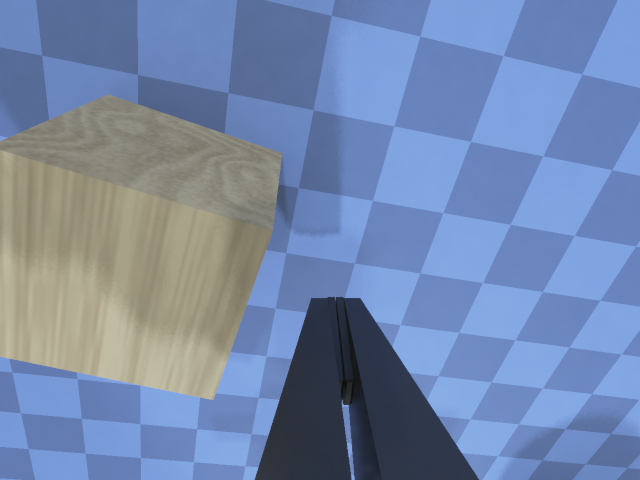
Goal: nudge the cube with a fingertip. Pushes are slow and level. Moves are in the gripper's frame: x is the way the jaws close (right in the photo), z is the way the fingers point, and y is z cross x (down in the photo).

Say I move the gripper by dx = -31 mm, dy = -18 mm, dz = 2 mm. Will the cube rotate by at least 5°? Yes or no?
No

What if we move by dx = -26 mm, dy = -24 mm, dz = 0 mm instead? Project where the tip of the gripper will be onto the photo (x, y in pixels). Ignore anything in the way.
(234, 237)

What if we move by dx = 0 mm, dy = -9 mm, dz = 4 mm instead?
(335, 273)

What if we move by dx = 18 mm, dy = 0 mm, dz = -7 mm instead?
(401, 325)
